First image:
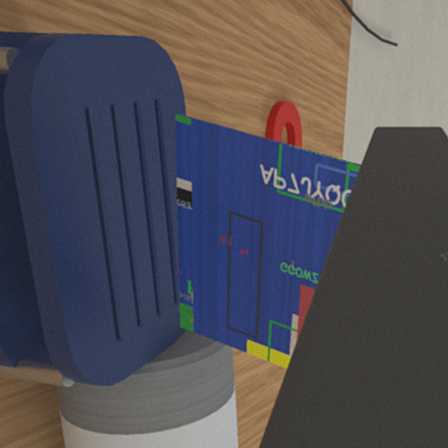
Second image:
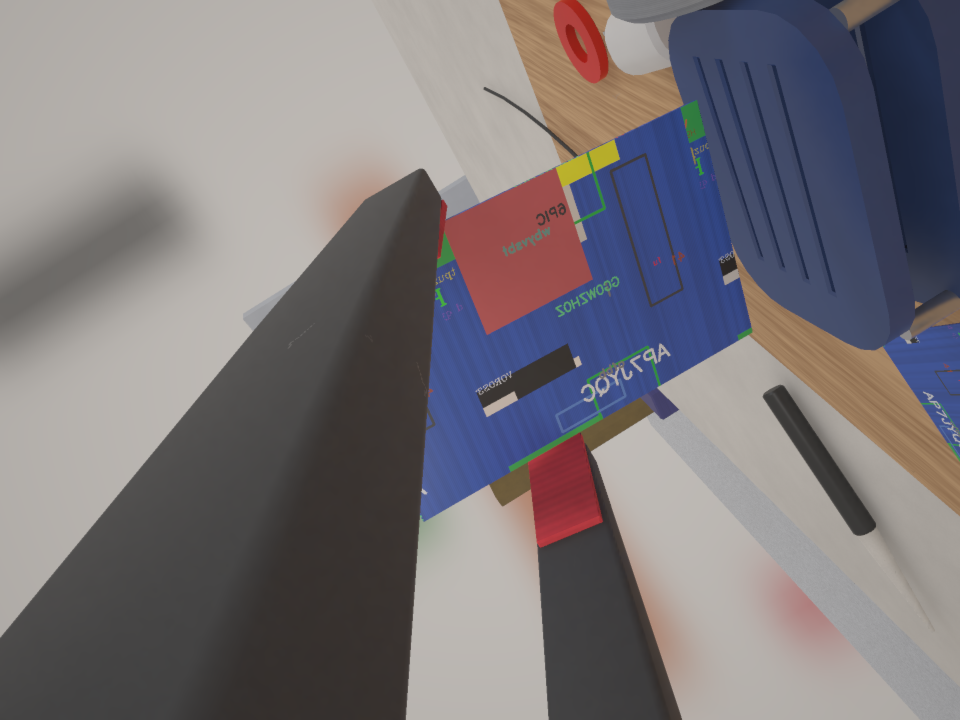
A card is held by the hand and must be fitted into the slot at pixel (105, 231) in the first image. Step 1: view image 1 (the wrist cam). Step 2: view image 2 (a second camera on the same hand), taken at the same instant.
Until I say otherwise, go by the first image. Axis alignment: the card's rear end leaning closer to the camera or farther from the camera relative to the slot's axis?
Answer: Closer

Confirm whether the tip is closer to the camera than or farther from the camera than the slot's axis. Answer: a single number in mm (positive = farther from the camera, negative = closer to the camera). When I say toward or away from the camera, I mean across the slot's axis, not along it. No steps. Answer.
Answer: +6

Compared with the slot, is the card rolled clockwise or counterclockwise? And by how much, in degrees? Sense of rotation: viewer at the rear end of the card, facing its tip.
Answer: 6° counterclockwise

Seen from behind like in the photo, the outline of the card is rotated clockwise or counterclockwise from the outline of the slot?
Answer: counterclockwise

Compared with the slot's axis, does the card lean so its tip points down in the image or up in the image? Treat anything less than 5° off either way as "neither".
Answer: Up
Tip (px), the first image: (178, 228)
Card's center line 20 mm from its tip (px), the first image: (250, 253)
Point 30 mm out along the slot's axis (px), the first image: (223, 243)
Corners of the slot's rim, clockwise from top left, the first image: (86, 112), (91, 111), (121, 335), (117, 337)
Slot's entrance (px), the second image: (804, 191)
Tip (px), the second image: (726, 223)
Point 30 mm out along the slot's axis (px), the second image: (682, 267)
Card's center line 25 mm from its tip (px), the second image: (630, 274)
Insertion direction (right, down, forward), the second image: [0.85, -0.53, 0.00]
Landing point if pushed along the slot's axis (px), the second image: (785, 186)
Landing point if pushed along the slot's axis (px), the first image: (121, 223)

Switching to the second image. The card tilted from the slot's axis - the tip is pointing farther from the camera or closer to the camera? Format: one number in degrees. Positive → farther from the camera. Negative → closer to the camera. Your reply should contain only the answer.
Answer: +12

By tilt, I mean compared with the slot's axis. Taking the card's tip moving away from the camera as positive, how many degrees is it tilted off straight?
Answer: 12°
